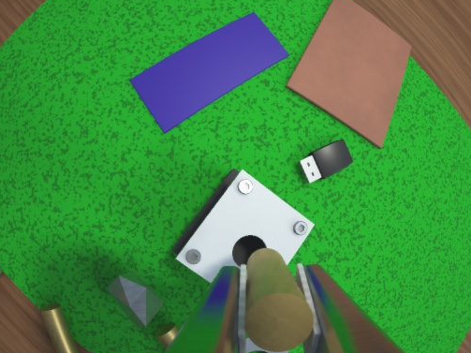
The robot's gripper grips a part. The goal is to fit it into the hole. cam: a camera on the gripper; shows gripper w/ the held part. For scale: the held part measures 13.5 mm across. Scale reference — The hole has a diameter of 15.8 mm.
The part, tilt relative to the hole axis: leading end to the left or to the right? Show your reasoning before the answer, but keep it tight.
Leading end at [265, 266]
30 mm back along its center line: [272, 293]
If it were straight, that would be at [296, 291]
The difference has a component of 22.9 px to the left
At about 3.71 px/mm, that's 22.9 / 3.71 = 6.2 mm
Its rear end leans asin(6.2 / 30) = 12° that way, so its leading end points to the right
So: right

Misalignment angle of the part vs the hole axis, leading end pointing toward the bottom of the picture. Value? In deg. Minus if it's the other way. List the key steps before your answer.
Leading end at [265, 266]
30 mm back along its center line: [272, 293]
If it were straight, that would be at [296, 291]
The difference has a component of 1.1 px toward the bottom of the picture
At about 3.57 px/mm, that's 1.1 / 3.57 = 0.3 mm
Its rear end leans asin(0.3 / 30) = 1° that way, so its leading end points toward the top of the picture
So: -1

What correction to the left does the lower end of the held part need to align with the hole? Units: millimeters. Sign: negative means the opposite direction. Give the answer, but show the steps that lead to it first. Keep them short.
Leading end at [265, 266], hole at [250, 252]
Gap along the axis ≈ 25.7 mm
Pushed straight in, it lands at [250, 253]
Its miss has a component of 0.6 px to the right
Scale that way ≈ 2.22 px/mm
Offset = 0.6 / 2.22 = 0.3 mm
So: 0.3

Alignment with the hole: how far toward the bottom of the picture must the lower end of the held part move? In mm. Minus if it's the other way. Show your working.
Leading end at [265, 266], hole at [250, 252]
Gap along the axis ≈ 25.7 mm
Pushed straight in, it lands at [250, 253]
Its miss has a component of 0.8 px toward the bottom of the picture
Scale that way ≈ 2.19 px/mm
Offset = 0.8 / 2.19 = 0.4 mm
So: -0.4
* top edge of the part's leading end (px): [265, 248]
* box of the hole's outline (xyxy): [232, 235, 267, 269]
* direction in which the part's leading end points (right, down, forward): [0.00, 0.13, 0.99]
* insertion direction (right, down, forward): [-0.21, 0.14, 0.97]
